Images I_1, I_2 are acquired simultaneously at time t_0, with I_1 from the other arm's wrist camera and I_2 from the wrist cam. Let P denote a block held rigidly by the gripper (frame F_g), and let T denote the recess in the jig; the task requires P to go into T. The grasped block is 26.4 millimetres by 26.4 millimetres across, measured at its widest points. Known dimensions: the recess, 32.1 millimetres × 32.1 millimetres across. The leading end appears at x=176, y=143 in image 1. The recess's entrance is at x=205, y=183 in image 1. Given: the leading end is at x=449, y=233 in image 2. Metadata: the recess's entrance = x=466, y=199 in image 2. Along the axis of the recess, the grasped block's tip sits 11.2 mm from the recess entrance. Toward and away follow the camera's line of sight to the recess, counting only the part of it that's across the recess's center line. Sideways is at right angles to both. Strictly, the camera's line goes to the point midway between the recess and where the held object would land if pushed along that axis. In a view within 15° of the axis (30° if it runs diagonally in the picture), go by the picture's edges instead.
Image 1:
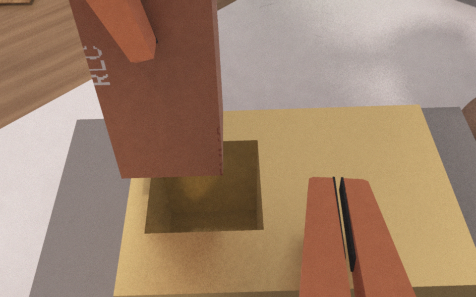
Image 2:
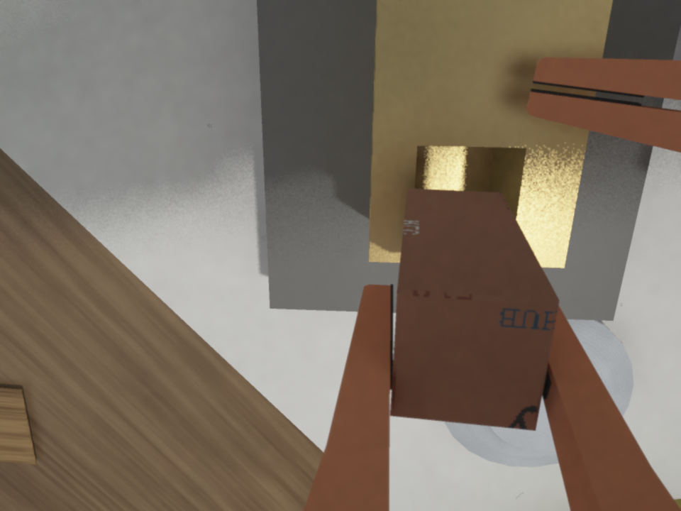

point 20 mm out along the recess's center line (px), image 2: x=478, y=219
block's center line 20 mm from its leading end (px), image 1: x=167, y=86
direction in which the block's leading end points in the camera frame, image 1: [0.03, 0.71, 0.70]
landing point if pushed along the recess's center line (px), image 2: x=444, y=221

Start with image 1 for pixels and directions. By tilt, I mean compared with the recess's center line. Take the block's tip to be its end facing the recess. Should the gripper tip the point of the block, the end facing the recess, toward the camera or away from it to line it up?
Away from it

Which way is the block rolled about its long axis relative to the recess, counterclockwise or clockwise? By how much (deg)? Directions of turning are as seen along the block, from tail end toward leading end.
0°

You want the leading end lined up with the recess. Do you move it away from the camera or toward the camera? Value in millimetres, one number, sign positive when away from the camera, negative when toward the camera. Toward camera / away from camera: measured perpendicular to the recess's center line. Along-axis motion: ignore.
-7.0

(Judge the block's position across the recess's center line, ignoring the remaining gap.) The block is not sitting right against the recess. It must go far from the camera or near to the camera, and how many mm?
Near to the camera, by 7.0 mm.
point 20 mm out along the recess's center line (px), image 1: x=199, y=137
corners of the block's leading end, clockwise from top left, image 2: x=409, y=190, x=498, y=194, x=488, y=275, x=404, y=269
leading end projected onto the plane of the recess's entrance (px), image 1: x=180, y=168
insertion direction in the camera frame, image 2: [0.05, -0.37, 0.93]

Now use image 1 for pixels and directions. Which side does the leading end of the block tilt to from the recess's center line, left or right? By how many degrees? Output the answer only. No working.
1° left
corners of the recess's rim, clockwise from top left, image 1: x=154, y=143, x=257, y=139, x=263, y=229, x=144, y=233
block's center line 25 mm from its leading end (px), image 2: x=454, y=266

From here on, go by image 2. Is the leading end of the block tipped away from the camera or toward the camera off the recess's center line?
away

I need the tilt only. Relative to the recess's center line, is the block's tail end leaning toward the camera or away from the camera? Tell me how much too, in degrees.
3° toward

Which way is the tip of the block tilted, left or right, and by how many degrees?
Right, 4 degrees

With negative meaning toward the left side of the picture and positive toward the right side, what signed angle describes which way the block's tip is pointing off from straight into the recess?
+4°
